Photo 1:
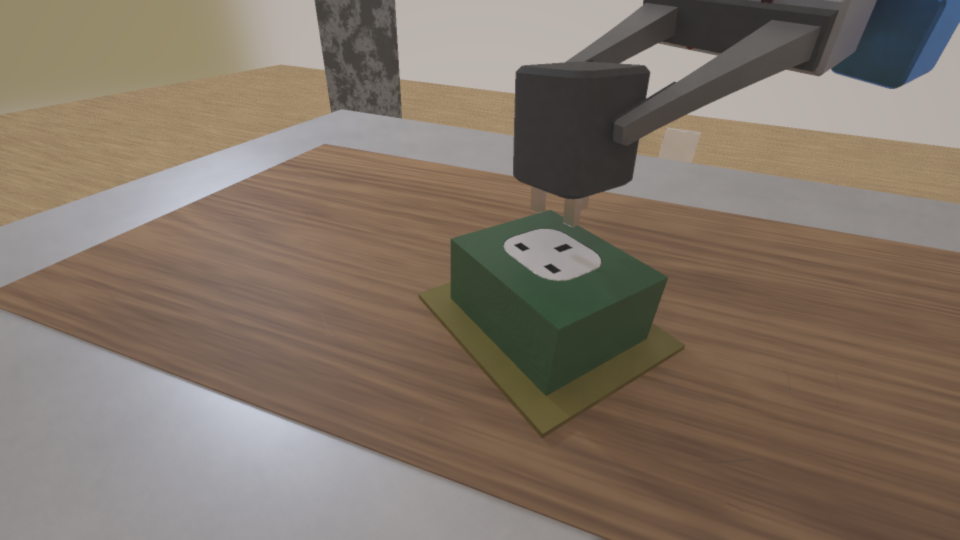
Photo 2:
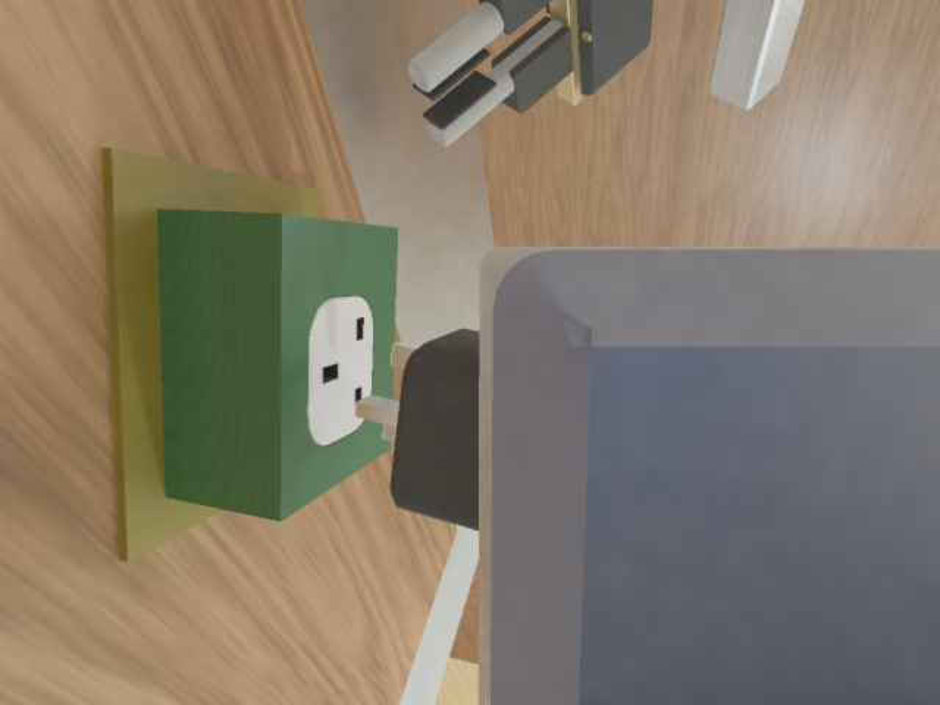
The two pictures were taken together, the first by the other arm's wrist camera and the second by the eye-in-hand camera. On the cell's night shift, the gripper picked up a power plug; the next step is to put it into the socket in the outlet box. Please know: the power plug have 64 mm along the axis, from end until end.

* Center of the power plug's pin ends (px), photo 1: [568, 212]
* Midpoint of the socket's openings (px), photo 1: [551, 251]
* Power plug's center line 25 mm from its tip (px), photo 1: [572, 160]
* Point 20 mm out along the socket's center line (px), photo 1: [557, 214]
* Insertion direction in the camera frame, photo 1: [-0.04, 0.83, 0.56]
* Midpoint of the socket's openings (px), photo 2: [343, 368]
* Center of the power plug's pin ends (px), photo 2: [374, 398]
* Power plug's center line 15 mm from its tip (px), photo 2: [425, 410]
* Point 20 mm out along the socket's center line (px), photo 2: [405, 376]
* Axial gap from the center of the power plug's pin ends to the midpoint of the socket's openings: 1.61 cm
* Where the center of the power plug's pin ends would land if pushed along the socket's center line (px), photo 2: [322, 391]
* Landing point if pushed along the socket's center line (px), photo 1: [562, 241]
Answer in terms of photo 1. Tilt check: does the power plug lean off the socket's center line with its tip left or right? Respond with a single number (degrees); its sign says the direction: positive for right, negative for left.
4
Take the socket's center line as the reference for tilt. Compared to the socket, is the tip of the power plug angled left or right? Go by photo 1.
Right.
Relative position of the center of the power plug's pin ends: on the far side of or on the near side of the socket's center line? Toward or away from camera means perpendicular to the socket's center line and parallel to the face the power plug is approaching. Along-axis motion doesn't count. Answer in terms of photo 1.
Far side
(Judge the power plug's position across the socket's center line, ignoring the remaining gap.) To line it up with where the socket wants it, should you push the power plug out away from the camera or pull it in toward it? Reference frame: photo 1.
Pull in
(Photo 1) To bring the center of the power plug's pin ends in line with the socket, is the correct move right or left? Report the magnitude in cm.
0.46 cm left
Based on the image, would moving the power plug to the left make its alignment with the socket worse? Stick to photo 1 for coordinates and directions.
No
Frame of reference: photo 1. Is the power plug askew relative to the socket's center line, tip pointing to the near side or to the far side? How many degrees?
4 deg to the near side
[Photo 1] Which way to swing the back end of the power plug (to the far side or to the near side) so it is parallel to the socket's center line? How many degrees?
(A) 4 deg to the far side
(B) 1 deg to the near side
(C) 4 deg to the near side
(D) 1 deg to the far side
C
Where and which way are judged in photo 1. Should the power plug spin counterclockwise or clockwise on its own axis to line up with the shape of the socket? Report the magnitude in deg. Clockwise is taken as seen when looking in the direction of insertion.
1 deg clockwise
